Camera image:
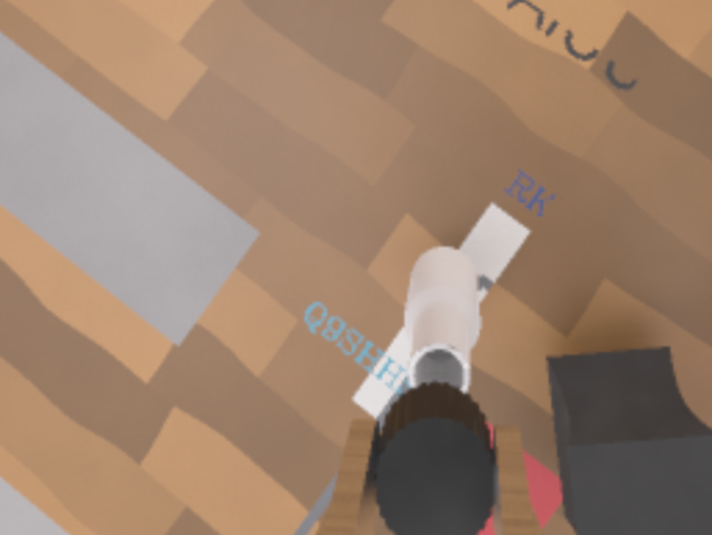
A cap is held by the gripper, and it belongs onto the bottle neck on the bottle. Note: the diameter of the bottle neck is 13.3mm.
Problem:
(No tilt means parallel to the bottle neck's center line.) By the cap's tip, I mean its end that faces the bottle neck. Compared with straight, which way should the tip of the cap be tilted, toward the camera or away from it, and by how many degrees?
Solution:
Toward the camera, 6°

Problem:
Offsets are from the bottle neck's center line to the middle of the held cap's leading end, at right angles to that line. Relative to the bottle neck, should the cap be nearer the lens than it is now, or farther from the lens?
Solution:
Farther

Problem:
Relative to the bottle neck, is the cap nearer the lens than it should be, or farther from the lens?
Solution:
Nearer

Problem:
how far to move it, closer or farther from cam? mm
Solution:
farther, 4 mm
